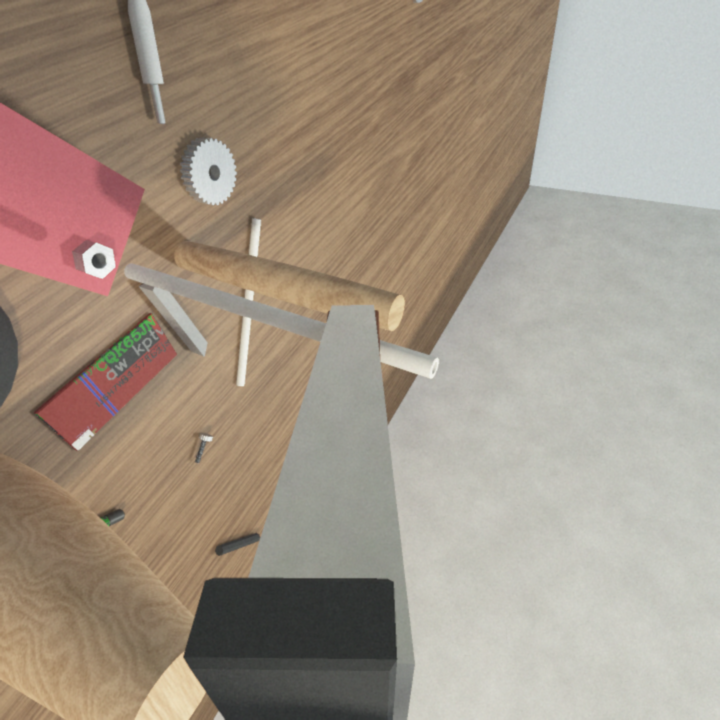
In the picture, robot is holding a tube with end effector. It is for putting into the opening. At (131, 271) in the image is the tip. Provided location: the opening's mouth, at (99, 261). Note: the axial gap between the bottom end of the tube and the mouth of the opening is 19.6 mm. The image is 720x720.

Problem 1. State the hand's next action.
It's lined up and straight, so guide it straight in.
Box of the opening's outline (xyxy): [91, 253, 106, 268]
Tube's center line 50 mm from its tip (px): (226, 301)
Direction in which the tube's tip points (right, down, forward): [-0.87, -0.29, 0.41]
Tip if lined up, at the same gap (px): (131, 271)
